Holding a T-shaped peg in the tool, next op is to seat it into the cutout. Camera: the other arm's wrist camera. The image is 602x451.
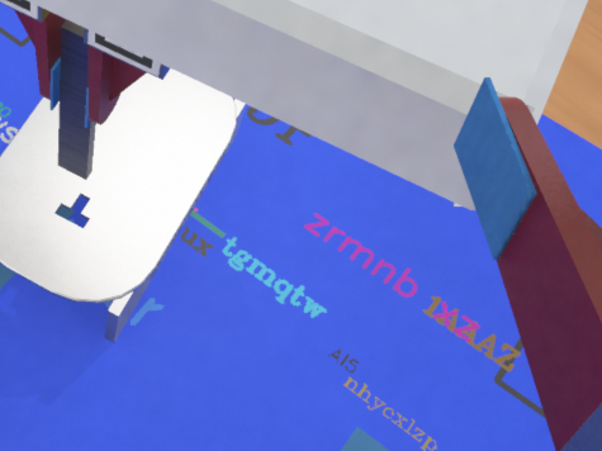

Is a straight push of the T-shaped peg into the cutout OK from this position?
Yes. It's lined up and straight, so push it straight in.
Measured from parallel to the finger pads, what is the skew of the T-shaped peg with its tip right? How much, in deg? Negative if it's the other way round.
0
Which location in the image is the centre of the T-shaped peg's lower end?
[80, 160]
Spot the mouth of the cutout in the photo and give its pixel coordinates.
[77, 208]
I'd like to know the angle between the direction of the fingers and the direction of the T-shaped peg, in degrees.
0
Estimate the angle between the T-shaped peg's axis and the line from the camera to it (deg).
30
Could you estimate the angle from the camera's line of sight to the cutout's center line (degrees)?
28
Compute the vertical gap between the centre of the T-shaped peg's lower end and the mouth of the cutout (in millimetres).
24.9
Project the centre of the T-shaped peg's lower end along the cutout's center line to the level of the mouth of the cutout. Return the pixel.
[77, 208]
